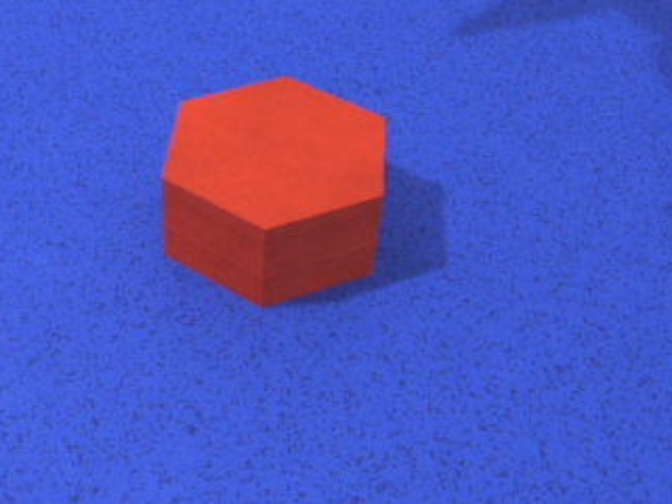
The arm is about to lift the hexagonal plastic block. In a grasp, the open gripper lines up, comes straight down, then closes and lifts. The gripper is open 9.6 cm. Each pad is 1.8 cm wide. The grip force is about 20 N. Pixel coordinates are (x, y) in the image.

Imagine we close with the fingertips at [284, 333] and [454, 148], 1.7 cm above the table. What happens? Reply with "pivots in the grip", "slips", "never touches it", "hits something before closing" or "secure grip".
slips
